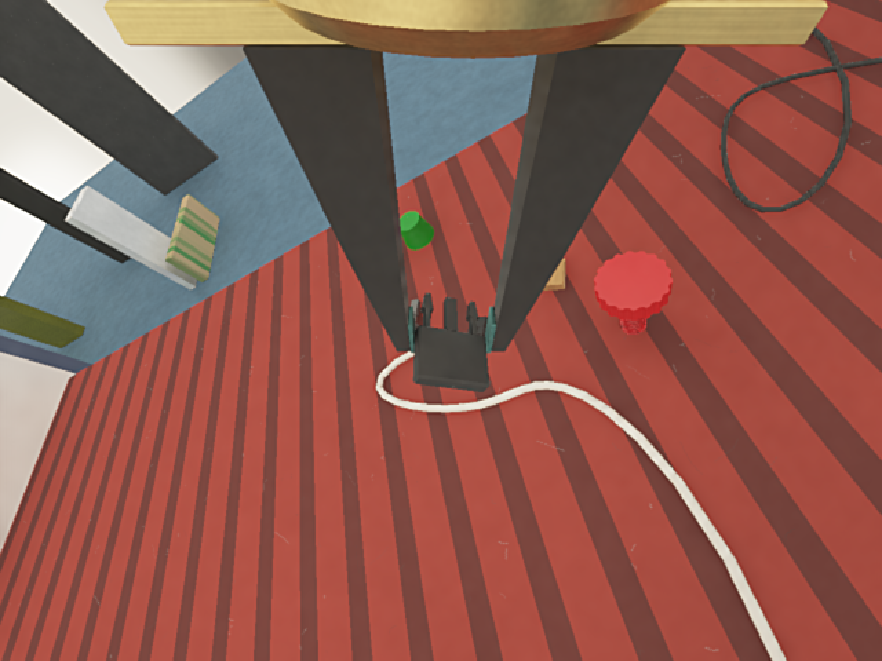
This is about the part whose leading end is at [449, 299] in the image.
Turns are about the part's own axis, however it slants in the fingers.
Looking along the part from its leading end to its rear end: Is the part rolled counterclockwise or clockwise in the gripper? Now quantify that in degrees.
17.2° counterclockwise
